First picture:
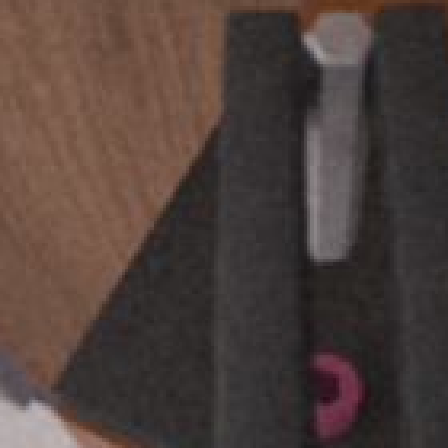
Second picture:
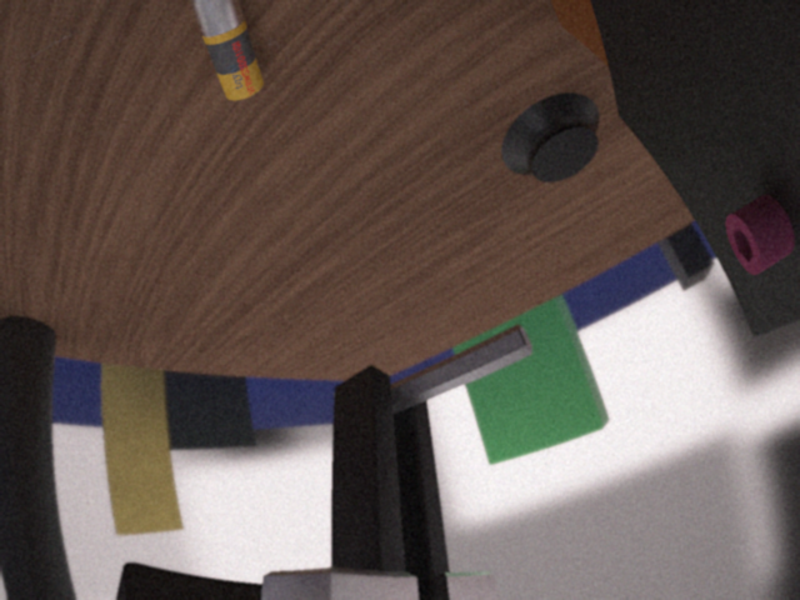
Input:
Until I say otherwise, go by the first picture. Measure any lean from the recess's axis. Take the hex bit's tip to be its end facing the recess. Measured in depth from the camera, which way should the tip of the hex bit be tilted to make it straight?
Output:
Toward the camera
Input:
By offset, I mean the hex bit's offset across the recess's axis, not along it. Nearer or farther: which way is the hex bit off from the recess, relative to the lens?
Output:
Farther
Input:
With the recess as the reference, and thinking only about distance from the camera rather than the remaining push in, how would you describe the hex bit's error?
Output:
Further from the camera than the target
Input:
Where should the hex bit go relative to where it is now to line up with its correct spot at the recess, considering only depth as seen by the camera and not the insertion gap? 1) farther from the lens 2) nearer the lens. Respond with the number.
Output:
2
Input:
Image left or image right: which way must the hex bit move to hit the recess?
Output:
Image left
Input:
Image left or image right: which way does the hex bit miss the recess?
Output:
Image right
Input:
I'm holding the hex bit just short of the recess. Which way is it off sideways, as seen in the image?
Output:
Right.
